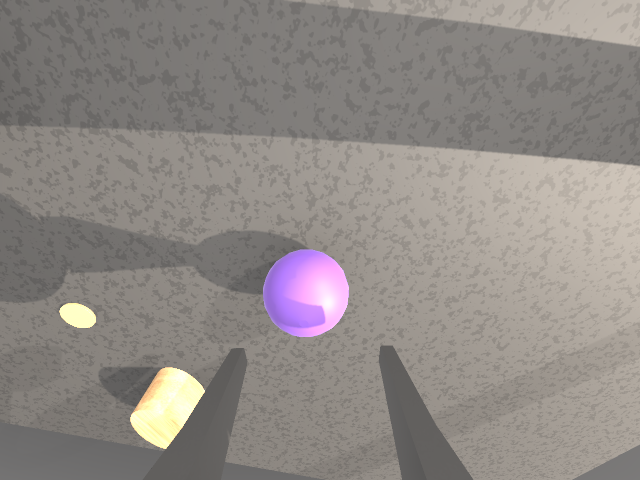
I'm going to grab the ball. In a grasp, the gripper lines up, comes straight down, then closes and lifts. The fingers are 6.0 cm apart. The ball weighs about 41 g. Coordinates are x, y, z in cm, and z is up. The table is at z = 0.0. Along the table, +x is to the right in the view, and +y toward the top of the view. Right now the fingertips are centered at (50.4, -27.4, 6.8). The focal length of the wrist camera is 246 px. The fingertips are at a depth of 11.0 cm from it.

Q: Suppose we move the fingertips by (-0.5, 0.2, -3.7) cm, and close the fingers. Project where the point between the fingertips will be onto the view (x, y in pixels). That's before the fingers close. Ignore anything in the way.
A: (304, 296)

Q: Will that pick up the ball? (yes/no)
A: yes
